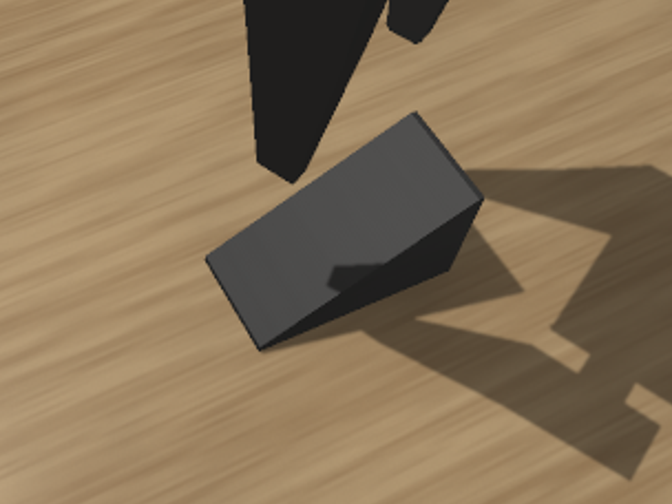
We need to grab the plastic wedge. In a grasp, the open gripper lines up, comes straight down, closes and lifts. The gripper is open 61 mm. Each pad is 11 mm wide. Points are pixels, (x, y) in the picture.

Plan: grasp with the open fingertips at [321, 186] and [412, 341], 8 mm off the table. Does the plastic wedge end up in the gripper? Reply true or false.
true
